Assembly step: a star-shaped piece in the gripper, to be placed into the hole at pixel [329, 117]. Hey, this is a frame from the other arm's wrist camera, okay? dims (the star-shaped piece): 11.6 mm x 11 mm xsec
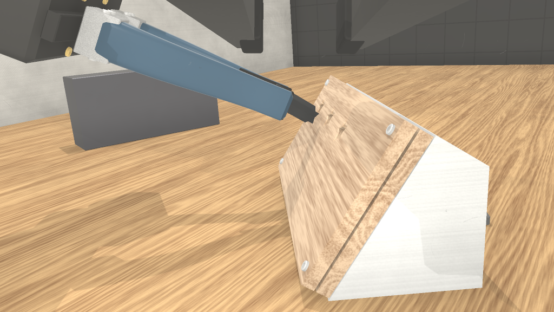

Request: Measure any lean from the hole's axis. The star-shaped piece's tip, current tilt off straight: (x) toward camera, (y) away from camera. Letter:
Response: y

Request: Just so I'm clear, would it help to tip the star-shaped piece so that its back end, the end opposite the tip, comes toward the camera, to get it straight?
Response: No

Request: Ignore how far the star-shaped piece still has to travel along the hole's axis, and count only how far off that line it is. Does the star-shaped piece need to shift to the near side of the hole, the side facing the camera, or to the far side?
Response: near

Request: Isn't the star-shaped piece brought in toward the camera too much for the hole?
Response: No

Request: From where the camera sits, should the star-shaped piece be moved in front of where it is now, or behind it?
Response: in front

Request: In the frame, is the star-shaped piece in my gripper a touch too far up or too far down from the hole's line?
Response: down

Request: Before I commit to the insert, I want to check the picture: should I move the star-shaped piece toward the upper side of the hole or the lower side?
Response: Move it toward the upper side in the picture.

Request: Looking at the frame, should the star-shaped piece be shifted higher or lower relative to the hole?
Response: Higher
